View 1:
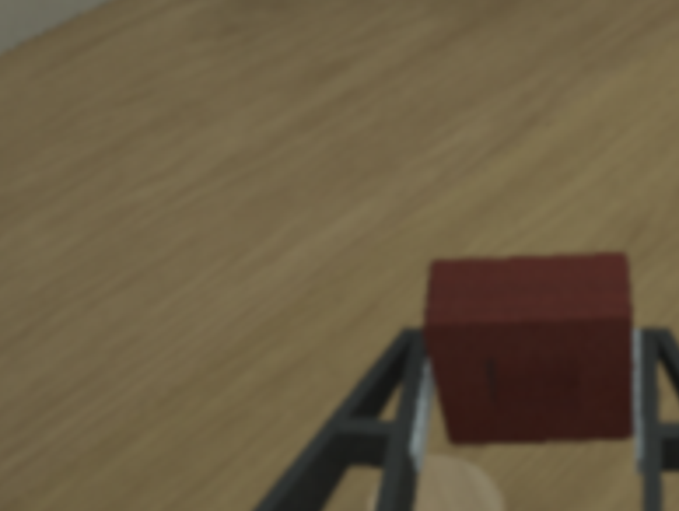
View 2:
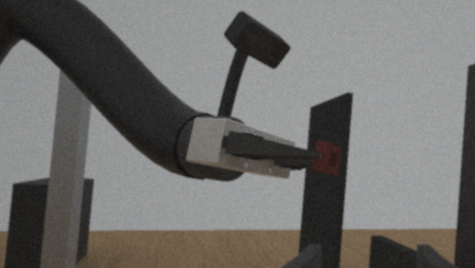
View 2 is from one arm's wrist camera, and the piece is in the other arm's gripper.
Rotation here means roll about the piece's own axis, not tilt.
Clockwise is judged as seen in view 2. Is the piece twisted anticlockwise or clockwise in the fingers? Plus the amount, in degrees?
0°

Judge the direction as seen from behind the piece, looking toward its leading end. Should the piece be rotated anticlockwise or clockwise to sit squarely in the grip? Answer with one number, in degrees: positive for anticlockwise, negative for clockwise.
0

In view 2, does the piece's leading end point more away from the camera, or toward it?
toward
